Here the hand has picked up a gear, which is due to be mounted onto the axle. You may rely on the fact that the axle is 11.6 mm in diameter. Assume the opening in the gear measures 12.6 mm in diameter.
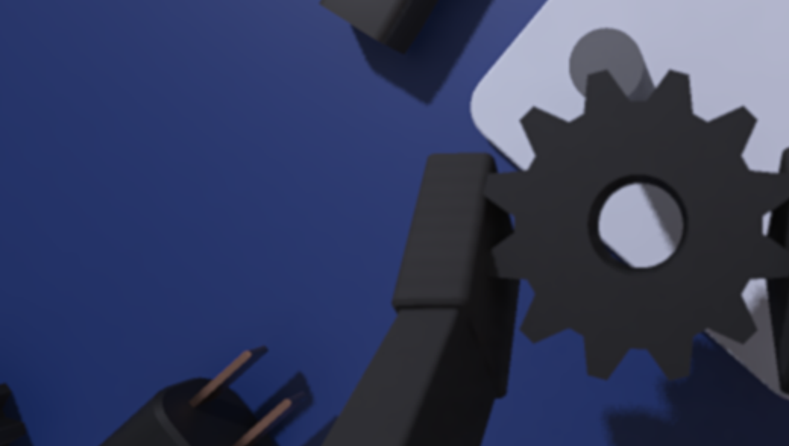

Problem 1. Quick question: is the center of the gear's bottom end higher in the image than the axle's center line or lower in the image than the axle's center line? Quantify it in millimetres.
24.6 mm lower
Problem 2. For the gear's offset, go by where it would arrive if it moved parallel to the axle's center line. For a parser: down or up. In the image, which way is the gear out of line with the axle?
down
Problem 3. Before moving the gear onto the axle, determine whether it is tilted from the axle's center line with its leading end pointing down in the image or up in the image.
Down
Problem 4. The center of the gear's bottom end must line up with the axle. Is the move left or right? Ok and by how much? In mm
5.7 mm left
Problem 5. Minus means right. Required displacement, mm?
5.7 mm
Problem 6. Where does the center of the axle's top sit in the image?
(605, 65)
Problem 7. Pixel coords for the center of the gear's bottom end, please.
(640, 225)
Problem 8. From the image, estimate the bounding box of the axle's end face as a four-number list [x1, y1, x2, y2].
[568, 27, 643, 103]
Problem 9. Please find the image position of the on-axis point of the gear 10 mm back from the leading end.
(639, 225)
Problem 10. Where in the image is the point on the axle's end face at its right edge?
(643, 64)
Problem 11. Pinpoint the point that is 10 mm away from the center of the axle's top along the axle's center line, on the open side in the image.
(596, 51)
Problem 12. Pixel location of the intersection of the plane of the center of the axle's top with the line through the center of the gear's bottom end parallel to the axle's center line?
(642, 225)
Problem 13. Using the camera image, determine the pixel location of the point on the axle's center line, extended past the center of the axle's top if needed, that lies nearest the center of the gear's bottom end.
(603, 62)
